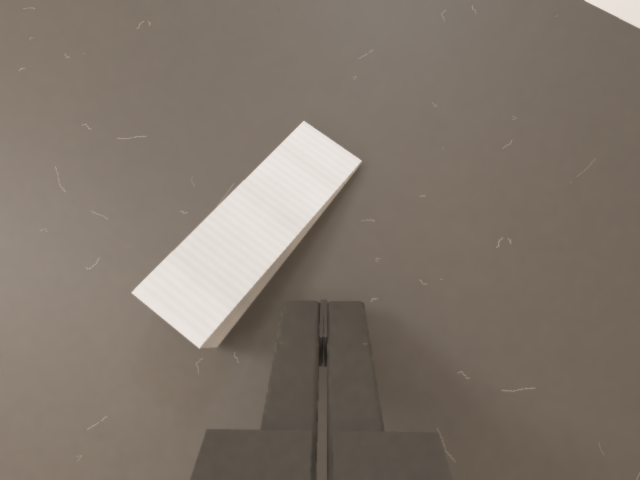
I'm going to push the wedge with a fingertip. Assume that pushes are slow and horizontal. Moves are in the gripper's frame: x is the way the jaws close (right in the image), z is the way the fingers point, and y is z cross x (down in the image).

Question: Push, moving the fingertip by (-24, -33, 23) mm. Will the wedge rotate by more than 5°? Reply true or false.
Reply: true

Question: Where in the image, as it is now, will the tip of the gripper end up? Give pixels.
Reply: (258, 201)

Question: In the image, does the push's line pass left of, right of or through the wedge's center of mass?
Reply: Right of it

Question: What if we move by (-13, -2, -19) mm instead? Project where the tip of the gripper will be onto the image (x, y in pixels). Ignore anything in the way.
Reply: (280, 339)
